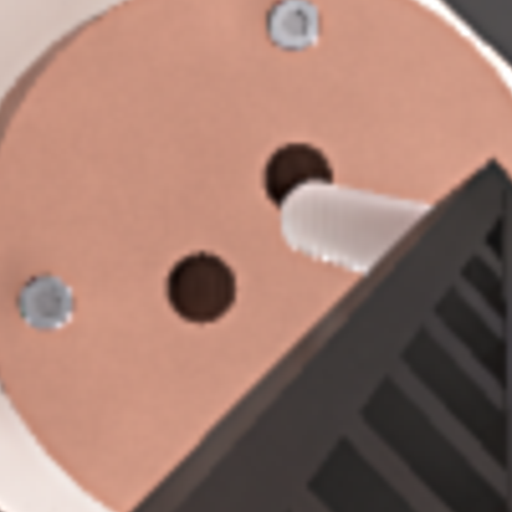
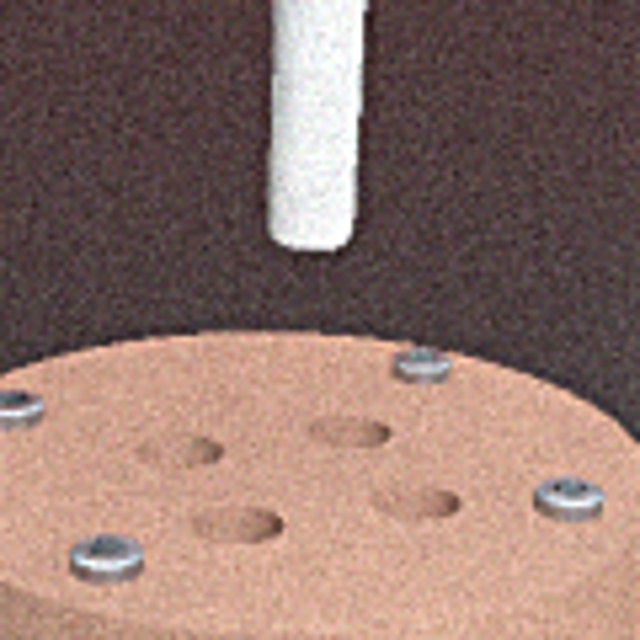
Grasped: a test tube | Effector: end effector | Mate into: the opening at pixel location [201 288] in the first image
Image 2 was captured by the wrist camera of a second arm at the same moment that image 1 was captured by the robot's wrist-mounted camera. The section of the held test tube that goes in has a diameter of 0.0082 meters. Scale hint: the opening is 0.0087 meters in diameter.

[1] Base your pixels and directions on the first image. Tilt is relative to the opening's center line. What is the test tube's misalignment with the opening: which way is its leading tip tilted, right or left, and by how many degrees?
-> Left, 2 degrees
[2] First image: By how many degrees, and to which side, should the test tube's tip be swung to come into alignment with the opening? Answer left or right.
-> 2 degrees, right
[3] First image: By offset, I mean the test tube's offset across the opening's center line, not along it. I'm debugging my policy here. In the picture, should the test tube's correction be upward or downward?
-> Downward
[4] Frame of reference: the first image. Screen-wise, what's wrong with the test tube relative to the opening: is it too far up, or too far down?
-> It's too far up on the screen.
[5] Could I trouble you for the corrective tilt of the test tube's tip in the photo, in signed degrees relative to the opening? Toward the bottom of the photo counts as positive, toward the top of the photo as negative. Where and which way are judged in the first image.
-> +2°
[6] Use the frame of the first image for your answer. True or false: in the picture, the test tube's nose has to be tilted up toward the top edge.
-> False
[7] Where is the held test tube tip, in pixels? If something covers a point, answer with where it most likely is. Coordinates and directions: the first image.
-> x=313, y=218
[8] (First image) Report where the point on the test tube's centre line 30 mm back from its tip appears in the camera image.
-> x=392, y=239
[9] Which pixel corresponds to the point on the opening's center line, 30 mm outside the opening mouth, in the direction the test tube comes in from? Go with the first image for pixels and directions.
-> x=249, y=306
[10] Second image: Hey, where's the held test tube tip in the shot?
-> x=310, y=235
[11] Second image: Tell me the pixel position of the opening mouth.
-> x=180, y=451
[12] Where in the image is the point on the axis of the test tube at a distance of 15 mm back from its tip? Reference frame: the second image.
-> x=316, y=85
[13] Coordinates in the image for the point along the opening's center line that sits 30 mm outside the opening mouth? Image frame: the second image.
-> x=182, y=156
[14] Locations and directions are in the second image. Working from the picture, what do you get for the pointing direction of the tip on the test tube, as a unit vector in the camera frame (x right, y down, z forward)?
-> [-0.04, 0.90, 0.43]
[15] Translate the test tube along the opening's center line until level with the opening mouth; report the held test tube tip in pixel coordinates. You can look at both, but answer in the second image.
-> x=304, y=440
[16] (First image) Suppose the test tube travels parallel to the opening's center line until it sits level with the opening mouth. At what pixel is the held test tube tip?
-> x=274, y=212
